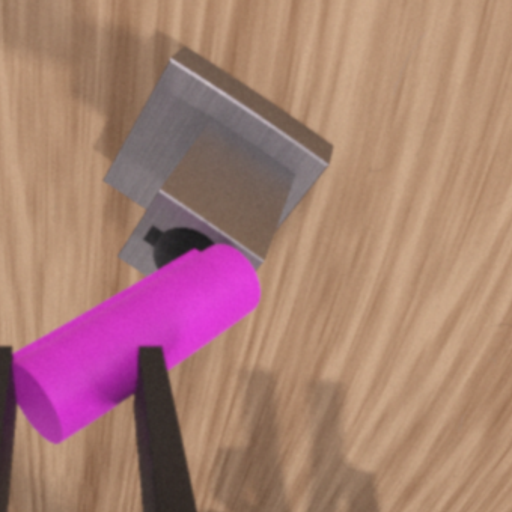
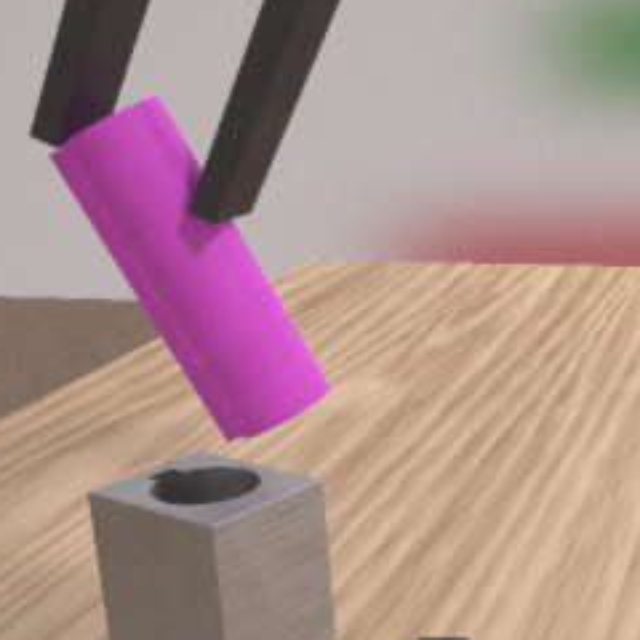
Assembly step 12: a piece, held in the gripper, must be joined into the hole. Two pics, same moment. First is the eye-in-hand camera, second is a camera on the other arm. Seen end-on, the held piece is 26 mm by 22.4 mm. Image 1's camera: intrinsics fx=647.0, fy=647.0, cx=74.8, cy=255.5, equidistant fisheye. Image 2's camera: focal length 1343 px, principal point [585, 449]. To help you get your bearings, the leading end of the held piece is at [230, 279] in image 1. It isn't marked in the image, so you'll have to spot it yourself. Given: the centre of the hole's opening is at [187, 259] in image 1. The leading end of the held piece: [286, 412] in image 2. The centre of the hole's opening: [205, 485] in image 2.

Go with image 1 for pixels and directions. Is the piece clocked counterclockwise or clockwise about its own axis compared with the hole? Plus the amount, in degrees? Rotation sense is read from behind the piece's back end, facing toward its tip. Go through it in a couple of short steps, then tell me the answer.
Across its tip, its midline runs from [198, 259] to [264, 301]
Matched to the hole, that would run from [202, 246] to [258, 313]
So it's rolled about 25° counterclockwise
Answer: counterclockwise, 25 degrees

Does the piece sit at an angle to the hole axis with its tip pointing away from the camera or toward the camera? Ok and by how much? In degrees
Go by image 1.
toward, 10 degrees

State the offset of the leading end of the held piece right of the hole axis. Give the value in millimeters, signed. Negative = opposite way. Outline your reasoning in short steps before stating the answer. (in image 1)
Tip at [230, 279], hole at [187, 259]
Gap along the axis ≈ 15.0 mm
Pushed straight in, it lands at [242, 252]
Its miss has a component of 46.2 px right
Scale that way ≈ 3.14 px/mm
Offset = 46.2 / 3.14 = 14.7 mm
Answer: +14.7

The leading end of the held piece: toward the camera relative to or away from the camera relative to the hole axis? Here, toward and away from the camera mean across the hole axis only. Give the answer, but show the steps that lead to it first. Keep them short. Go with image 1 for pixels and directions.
Image 1: tip at [230, 279], hole at [187, 259]
Image 2: tip at [286, 412], hole at [205, 485]
Let g be the gap along the axis, d the offset away from image 1's camera, and s the offset to the right in image 1
s ≈ 14.7 mm
In image 1 it looks -1.1 mm out along the axis: 0.61 g + 0.79 d - 0.05 s = -1.1
In image 2 it looks 13.9 mm out along the axis: 0.94 g - 0.25 d - 0.22 s = 13.9
Solving: g = 15.0 mm, d = -12.1 mm
Answer: toward

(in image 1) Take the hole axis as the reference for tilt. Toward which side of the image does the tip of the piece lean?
Right

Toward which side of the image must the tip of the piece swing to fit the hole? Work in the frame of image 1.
Left
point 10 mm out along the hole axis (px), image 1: [177, 276]
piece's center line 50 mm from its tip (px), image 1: [100, 363]
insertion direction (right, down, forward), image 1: [0.43, -0.52, 0.74]
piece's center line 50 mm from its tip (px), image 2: [164, 210]
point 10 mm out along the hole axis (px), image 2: [200, 442]
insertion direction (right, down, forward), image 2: [0.02, 0.95, 0.33]
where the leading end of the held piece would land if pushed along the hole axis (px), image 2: [292, 476]
